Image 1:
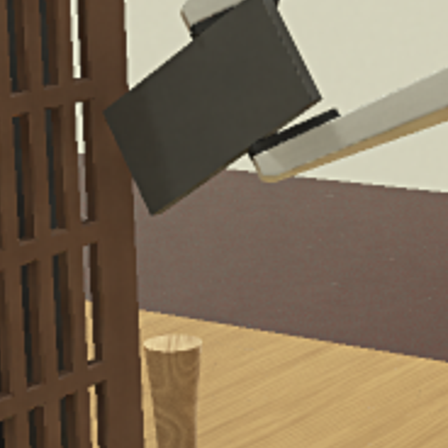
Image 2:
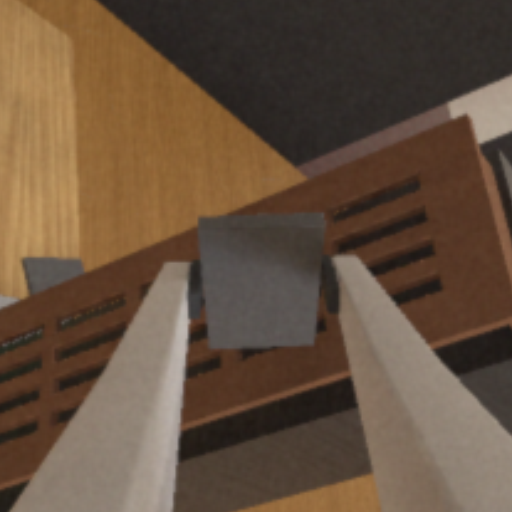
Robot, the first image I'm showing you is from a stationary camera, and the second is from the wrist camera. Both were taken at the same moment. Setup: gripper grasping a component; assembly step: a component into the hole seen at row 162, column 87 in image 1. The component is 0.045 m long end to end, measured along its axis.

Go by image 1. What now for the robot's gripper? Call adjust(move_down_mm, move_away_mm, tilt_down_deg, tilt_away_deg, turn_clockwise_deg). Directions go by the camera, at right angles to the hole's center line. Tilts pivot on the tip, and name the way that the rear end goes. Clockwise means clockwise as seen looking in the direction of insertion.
adjust(1.0, -3.5, 31, 11, -2)
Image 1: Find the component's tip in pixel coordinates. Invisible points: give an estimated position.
(131, 162)
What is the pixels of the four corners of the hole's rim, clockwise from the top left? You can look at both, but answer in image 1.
(77, 103), (92, 100), (97, 220), (83, 225)
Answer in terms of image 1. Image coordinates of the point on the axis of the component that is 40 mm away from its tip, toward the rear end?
(271, 57)
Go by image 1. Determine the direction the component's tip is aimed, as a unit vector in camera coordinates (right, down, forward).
[-0.60, 0.48, 0.64]
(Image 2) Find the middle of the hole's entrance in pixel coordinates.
(278, 337)
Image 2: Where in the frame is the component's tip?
(261, 341)
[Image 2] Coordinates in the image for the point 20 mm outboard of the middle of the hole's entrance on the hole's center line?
(226, 304)
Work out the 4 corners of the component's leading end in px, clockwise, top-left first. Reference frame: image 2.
(209, 337), (313, 332), (314, 345), (209, 349)
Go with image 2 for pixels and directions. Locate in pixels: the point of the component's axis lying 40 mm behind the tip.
(261, 236)
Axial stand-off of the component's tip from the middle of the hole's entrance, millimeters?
8 mm
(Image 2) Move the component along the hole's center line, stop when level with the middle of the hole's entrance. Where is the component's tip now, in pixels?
(280, 352)
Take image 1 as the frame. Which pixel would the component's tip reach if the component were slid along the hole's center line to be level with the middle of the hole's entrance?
(100, 159)
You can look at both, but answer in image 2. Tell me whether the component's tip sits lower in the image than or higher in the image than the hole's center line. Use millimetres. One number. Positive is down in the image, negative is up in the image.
3
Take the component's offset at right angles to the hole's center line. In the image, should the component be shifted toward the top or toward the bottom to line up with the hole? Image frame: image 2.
Toward the top
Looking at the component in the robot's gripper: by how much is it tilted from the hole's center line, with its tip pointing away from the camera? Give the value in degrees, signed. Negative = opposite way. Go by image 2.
24
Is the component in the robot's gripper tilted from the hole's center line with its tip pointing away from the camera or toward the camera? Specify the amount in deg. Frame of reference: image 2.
away, 24°
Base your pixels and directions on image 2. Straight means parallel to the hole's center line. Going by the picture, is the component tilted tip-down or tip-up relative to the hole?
tip-down
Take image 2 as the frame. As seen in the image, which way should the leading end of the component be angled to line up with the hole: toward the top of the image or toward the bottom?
top
